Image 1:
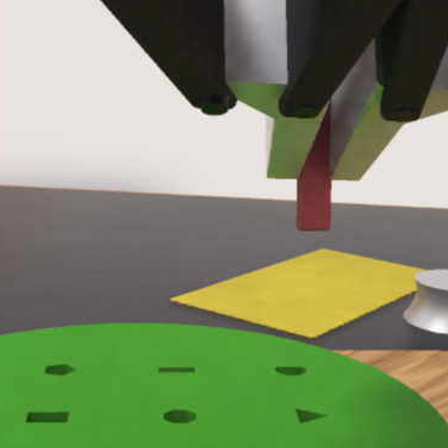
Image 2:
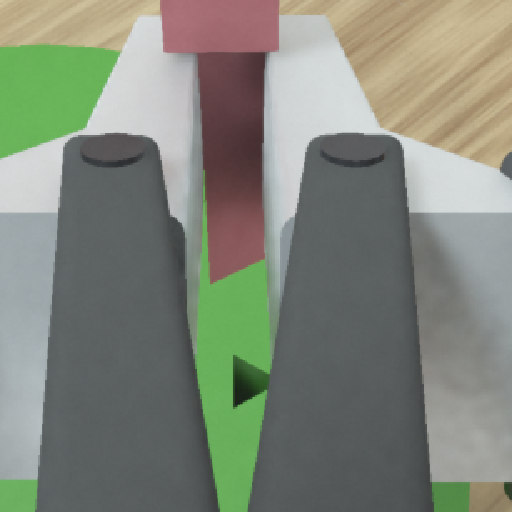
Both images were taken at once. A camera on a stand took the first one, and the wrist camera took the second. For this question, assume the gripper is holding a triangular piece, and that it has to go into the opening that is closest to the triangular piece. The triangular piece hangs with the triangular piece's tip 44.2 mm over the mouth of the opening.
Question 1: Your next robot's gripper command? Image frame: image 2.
Swing the triangular piece's tail end 10.2 degrees to the near side, pivoting on its tip. Shift the triangular piece 2.8 mm right and 3.1 mm to the far side. Then guide it straight in.
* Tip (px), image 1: (309, 230)
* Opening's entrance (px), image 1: (307, 415)
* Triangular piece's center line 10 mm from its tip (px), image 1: (310, 182)
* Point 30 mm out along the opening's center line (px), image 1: (316, 291)
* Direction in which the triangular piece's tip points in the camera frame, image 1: [-0.01, 0.98, 0.20]
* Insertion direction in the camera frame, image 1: [-0.04, 0.93, 0.37]
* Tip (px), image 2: (229, 259)
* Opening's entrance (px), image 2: (249, 381)
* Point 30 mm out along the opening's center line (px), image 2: (252, 290)
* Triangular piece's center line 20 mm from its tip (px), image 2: (225, 140)
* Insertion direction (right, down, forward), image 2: [0.02, 0.63, 0.78]
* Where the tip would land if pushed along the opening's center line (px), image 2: (230, 400)
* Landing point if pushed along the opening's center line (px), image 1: (297, 421)
